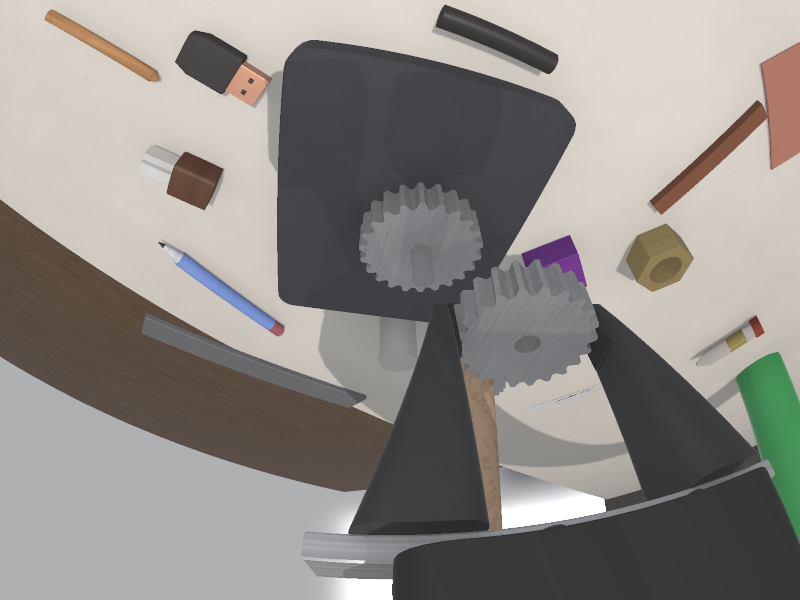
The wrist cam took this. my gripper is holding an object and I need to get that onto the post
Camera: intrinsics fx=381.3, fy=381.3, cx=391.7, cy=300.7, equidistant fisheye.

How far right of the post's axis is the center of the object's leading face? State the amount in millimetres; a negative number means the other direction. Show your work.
Leading end at (521, 315), post at (423, 279)
Gap along the axis ≈ 18.3 mm
Pushed straight on, it lands at (511, 276)
Its miss has a component of 88.0 px right
Scale that way ≈ 2.68 px/mm
Offset = 88.0 / 2.68 = 32.8 mm
So: 32.8

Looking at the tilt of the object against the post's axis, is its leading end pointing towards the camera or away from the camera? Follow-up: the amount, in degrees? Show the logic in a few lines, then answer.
Leading end at (521, 315)
10 mm back along its center line: (526, 337)
If it were straight, that would be at (527, 340)
The difference has a component of 2.6 px towards the camera
At about 1.54 px/mm, that's 2.6 / 1.54 = 1.7 mm
Its tail end leans asin(1.7 / 10) = 10° that way, so its leading end points away from the camera
So: 10° away

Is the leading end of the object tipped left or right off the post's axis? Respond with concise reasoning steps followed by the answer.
Leading end at (521, 315)
10 mm back along its center line: (526, 337)
If it were straight, that would be at (527, 340)
The difference has a component of 1.2 px left
At about 2.94 px/mm, that's 1.2 / 2.94 = 0.4 mm
Its tail end leans asin(0.4 / 10) = 2° that way, so its leading end points right
So: right

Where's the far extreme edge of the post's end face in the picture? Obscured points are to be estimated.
(425, 286)

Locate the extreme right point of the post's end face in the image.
(434, 277)

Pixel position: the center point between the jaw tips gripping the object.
(518, 316)

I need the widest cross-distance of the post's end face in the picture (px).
23

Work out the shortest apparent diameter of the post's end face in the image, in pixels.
15

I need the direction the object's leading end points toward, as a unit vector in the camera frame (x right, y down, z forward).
[0.08, -0.69, 0.72]

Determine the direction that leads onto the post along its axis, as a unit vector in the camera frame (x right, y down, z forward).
[0.00, -0.79, 0.61]

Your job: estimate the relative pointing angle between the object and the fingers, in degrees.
8

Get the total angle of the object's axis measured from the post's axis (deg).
10
